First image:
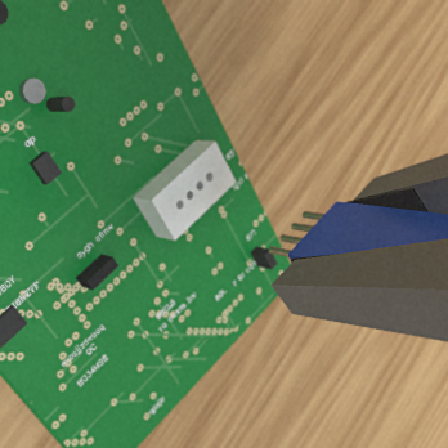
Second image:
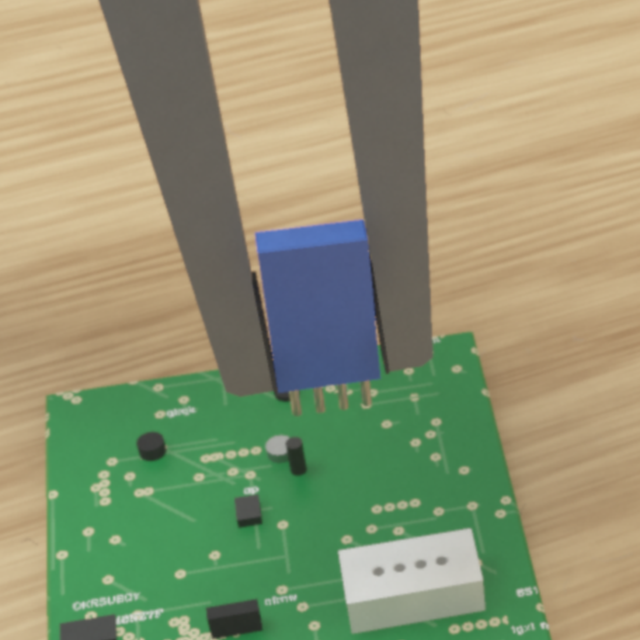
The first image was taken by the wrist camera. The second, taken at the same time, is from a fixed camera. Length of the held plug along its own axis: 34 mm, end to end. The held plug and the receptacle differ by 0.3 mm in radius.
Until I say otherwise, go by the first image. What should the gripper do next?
Tilt the held plug's back end 2° closer to the camera, pivoting on its tip. Shift the held plug 6 mm up in the image and 6 mm farther from the camera. Then push it straight in.
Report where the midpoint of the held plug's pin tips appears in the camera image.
[288, 232]
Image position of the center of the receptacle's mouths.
[195, 190]
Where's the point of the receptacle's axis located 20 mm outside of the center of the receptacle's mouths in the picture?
[254, 197]
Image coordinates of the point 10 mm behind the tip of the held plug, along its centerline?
[330, 239]
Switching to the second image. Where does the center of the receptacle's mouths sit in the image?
[410, 565]
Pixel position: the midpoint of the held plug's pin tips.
[332, 408]
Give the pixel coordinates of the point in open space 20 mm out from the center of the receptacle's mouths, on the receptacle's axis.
[399, 481]
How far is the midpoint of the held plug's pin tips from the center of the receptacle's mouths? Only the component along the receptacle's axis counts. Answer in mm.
37 mm
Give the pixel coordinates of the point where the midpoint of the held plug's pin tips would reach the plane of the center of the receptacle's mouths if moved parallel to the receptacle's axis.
[357, 572]
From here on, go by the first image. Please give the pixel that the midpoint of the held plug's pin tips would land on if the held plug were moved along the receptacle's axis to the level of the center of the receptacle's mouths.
[170, 212]
